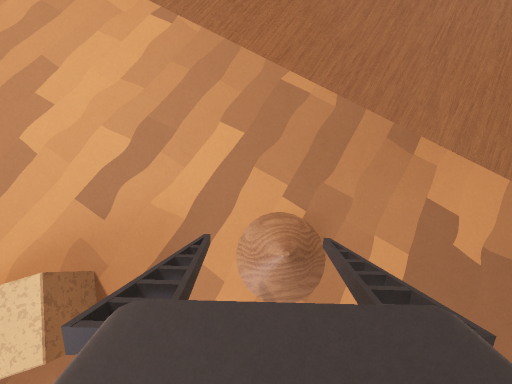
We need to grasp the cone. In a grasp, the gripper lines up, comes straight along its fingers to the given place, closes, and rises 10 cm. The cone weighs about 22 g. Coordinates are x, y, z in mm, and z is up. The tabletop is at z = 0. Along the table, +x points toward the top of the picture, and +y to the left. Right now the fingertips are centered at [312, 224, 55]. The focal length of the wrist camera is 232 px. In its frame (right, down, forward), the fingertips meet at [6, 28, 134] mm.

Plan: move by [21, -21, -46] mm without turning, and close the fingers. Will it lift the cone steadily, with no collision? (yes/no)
no
